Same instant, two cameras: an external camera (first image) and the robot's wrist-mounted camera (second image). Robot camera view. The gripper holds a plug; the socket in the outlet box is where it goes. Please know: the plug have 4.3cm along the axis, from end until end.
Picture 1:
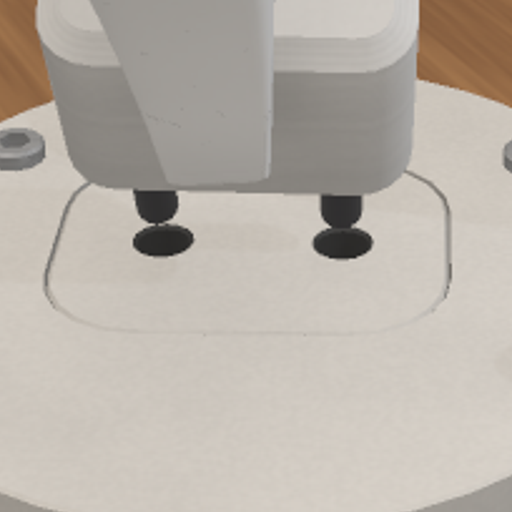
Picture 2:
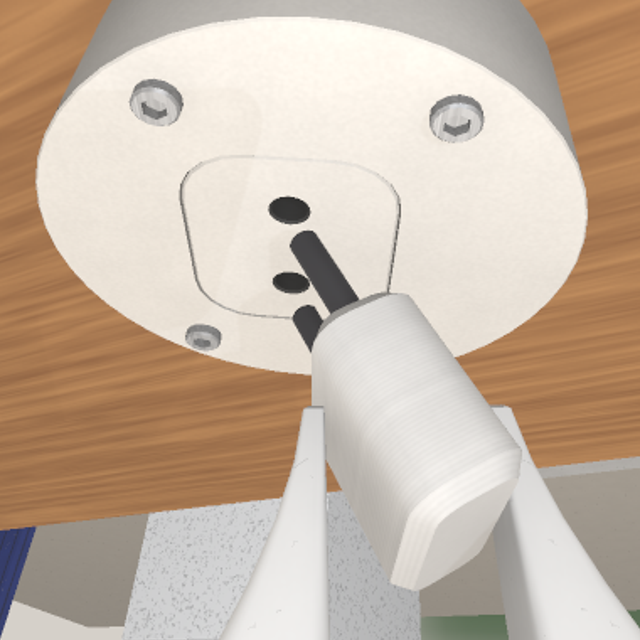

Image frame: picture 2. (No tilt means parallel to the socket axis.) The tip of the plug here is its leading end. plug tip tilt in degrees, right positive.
-31

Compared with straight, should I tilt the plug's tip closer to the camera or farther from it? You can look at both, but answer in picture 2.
Closer to the camera.

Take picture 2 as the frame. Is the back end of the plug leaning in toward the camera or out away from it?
toward
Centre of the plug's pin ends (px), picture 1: [249, 209]
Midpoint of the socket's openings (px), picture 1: [253, 241]
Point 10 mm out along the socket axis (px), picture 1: [250, 159]
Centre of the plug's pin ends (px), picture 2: [302, 277]
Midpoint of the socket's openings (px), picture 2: [290, 249]
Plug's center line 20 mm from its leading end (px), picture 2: [365, 382]
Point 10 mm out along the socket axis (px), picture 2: [284, 301]
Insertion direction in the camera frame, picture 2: [0.08, -0.72, 0.68]
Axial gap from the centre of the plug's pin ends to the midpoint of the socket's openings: 5.4 mm
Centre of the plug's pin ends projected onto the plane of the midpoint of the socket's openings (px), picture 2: [304, 250]
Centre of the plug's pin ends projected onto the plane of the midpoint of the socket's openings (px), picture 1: [250, 253]

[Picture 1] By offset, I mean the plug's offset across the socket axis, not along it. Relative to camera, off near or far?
Near

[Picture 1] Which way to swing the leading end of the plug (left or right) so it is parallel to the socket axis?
Left
